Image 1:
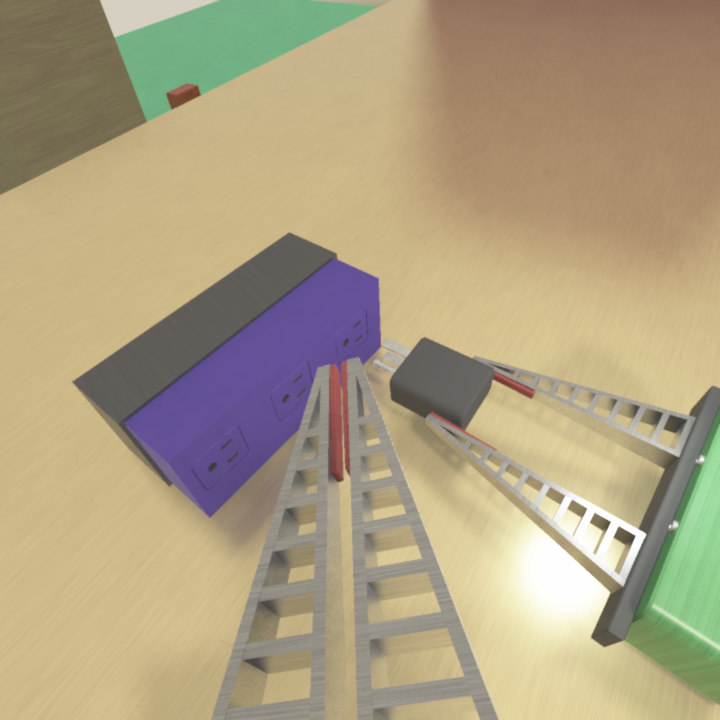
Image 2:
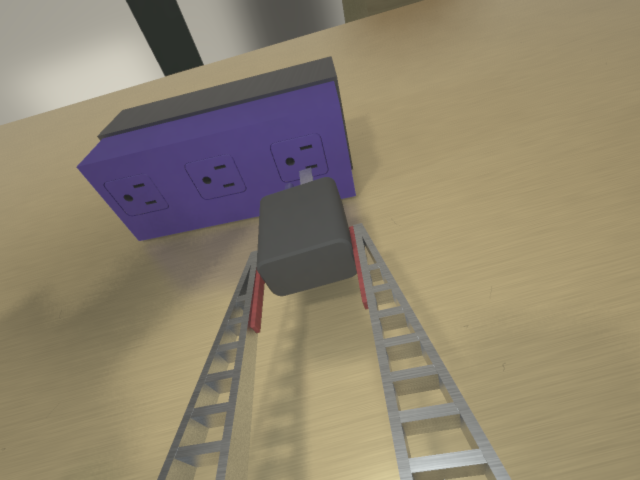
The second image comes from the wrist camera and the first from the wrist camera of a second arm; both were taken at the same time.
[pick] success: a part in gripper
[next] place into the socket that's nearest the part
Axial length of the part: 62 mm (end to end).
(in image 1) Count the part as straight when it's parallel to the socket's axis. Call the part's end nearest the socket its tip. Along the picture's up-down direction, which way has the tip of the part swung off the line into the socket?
Downward
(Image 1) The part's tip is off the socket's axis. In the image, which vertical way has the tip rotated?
Down
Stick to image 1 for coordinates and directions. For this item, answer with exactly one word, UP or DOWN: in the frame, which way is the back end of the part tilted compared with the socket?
UP
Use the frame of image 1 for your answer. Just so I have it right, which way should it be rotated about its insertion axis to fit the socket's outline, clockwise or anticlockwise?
Clockwise
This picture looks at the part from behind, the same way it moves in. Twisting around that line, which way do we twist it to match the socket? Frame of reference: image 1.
Clockwise.
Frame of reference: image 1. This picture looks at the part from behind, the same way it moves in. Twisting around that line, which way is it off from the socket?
Counterclockwise.
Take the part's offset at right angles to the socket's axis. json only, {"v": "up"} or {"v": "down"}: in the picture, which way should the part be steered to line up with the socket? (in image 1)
{"v": "up"}
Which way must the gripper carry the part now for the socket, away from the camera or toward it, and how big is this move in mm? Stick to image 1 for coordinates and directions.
Toward the camera, 1.2 mm.
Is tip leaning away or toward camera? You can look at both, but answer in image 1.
toward
